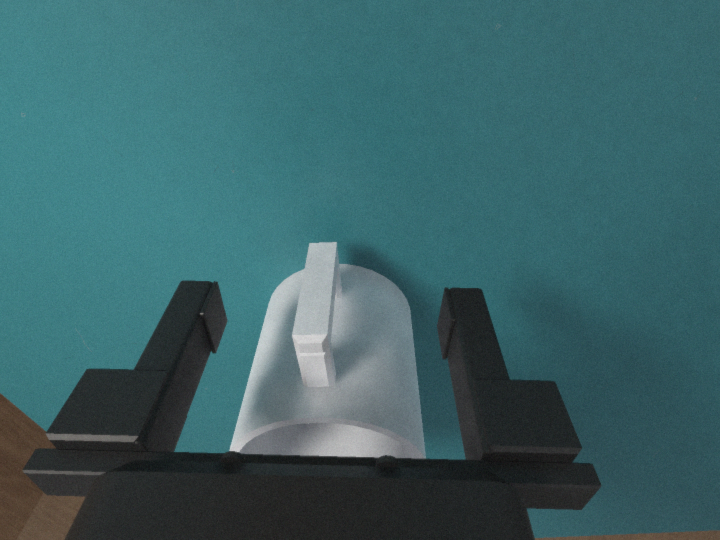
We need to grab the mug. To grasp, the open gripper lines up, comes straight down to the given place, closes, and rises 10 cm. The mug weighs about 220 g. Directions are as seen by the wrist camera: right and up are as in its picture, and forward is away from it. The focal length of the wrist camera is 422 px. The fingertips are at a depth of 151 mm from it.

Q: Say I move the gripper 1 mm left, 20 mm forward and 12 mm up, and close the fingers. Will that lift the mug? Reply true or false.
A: true

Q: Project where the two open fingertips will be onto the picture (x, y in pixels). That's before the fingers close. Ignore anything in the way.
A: [235, 267] and [427, 272]

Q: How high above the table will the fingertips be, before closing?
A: 37 mm
